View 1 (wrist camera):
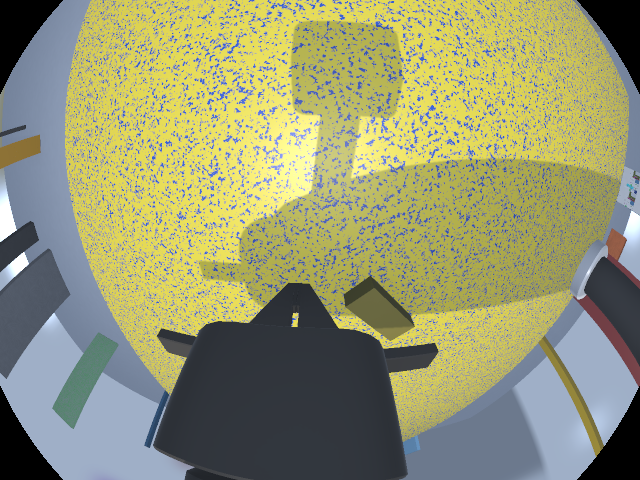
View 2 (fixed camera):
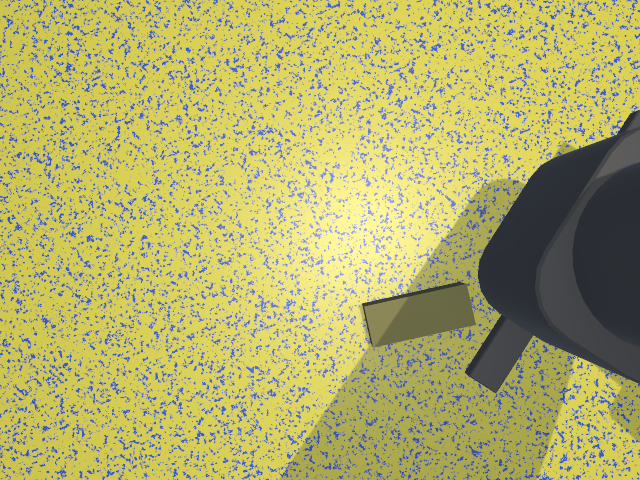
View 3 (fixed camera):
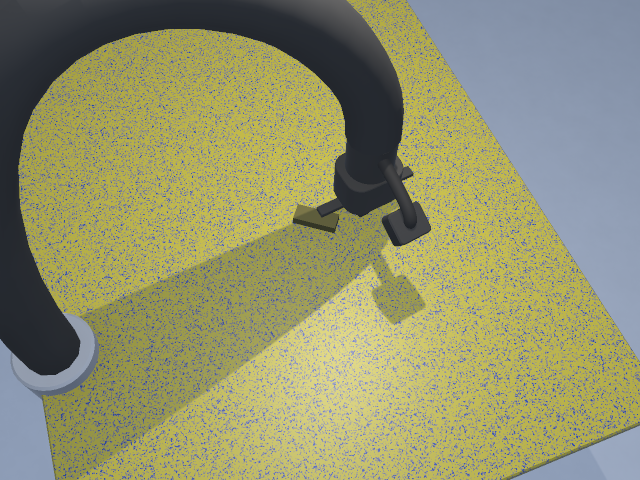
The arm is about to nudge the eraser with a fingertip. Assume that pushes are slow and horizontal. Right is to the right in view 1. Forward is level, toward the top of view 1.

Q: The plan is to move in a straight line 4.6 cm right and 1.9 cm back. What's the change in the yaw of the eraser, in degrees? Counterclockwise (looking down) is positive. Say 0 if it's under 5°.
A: 0
